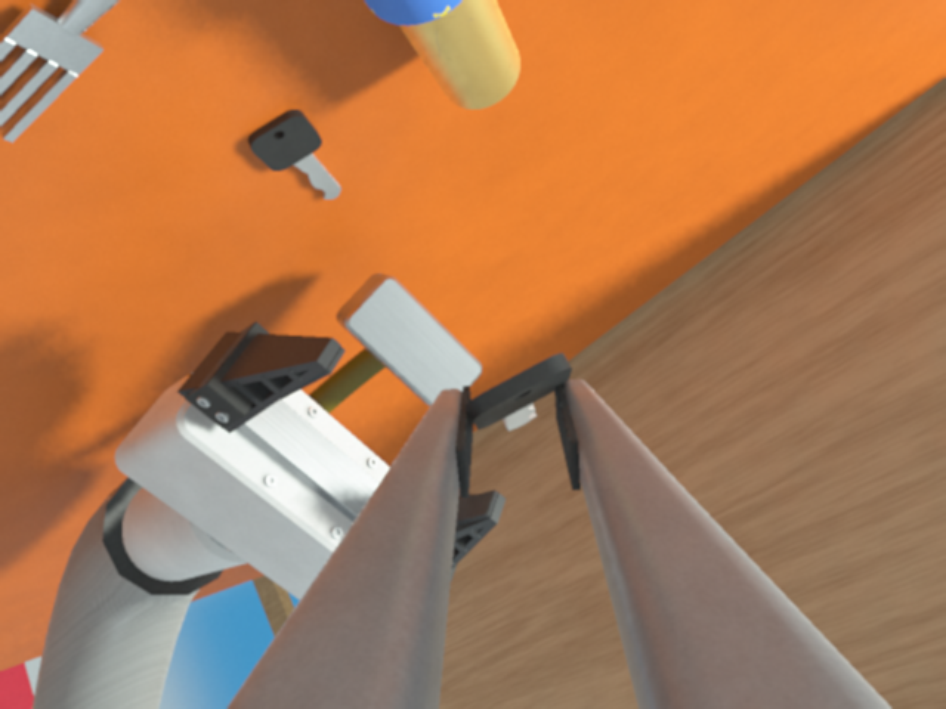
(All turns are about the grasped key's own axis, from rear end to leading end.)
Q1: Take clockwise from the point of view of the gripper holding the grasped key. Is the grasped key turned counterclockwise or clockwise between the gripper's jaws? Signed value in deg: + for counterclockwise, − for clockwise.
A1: +24
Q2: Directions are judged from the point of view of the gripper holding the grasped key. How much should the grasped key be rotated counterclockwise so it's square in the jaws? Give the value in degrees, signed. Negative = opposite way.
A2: -24
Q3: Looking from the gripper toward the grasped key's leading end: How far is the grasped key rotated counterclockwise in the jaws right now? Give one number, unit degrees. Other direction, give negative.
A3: +24
